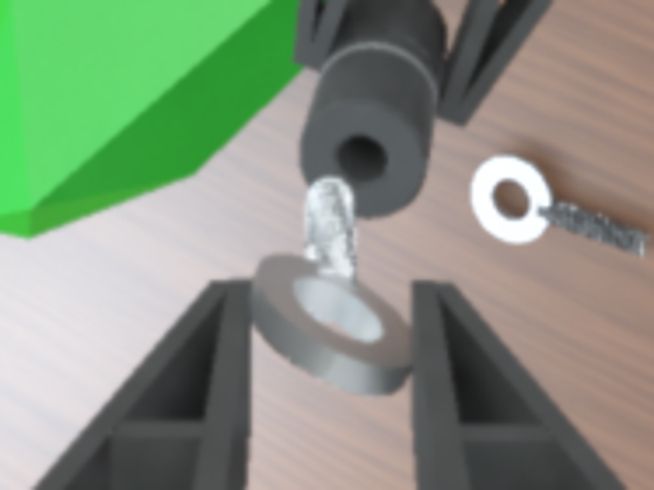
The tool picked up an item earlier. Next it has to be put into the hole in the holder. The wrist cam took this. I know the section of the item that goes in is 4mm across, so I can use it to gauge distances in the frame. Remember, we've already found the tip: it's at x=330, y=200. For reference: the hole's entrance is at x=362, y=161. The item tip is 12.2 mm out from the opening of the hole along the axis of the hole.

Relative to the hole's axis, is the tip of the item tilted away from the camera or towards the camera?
Away

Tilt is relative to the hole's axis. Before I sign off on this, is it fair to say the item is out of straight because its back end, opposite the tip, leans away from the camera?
No

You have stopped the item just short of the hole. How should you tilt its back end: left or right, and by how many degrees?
Left, 6°

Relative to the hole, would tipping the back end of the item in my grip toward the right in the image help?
No

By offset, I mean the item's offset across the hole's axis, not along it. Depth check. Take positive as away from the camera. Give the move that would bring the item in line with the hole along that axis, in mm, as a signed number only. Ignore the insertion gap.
+3

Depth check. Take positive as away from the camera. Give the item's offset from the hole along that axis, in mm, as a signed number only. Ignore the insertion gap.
-3

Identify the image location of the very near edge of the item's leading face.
x=336, y=176

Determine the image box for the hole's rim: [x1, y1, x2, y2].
[337, 137, 387, 184]

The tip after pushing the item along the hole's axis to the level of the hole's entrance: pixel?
x=349, y=126
